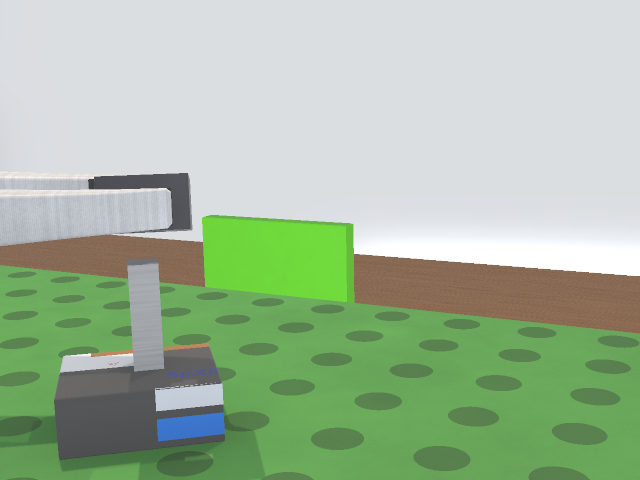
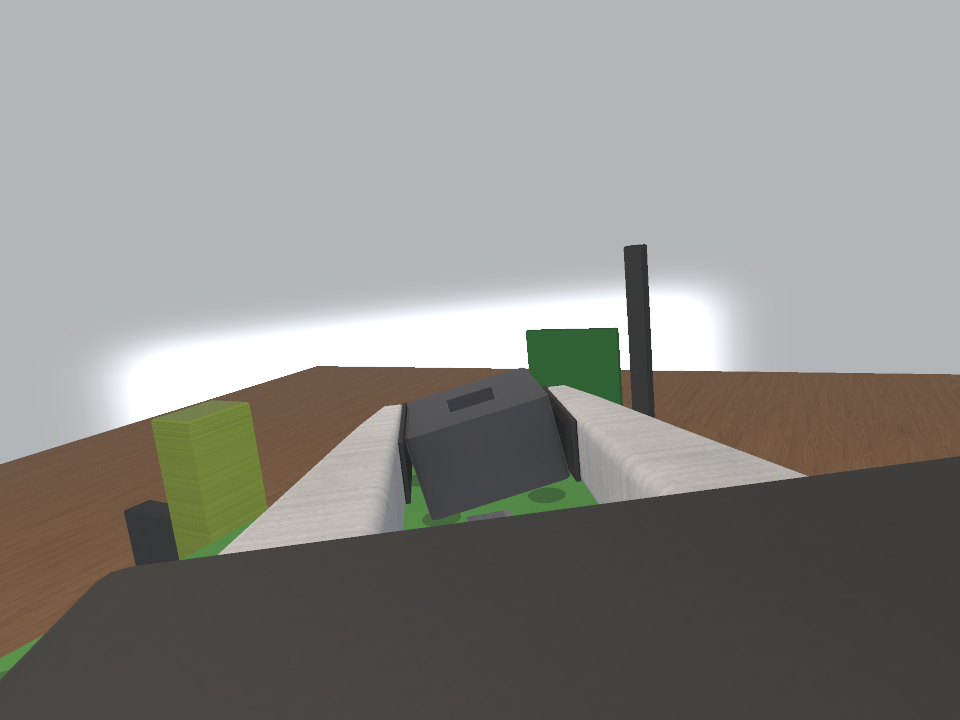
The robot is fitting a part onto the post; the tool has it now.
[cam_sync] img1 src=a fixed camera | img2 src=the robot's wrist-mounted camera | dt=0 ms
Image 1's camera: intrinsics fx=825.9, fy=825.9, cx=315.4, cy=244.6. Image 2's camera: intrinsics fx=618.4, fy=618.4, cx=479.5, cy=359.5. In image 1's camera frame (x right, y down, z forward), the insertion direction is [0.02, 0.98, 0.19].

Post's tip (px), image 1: (142, 261)
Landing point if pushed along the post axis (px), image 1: (149, 262)
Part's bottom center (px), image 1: (147, 231)
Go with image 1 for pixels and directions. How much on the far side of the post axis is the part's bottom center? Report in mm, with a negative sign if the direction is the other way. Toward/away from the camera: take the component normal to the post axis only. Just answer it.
-2
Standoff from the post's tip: 12 mm
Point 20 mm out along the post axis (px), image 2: (484, 448)
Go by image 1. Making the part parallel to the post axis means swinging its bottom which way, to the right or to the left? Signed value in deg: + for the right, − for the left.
1
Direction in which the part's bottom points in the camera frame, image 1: [0.05, 1.00, 0.01]
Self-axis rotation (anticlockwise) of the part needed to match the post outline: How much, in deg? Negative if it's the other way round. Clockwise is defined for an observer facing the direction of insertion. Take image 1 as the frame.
5
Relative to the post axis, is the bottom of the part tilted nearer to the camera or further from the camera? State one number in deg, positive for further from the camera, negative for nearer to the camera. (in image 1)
-11
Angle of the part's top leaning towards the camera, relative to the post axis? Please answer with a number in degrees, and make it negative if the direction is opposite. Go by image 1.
-11
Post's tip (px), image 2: (492, 522)
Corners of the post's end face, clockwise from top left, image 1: (127, 259), (156, 257), (158, 263), (127, 265)
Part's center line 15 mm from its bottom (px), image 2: (477, 420)
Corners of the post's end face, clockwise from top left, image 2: (466, 516), (509, 509), (520, 528), (474, 536)
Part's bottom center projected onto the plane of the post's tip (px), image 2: (497, 517)
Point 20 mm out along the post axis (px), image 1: (139, 211)
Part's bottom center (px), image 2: (493, 473)
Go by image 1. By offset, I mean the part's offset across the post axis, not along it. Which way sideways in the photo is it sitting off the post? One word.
right
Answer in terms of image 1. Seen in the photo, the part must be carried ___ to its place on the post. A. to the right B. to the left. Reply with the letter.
B
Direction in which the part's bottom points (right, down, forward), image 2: [0.28, 0.94, 0.20]
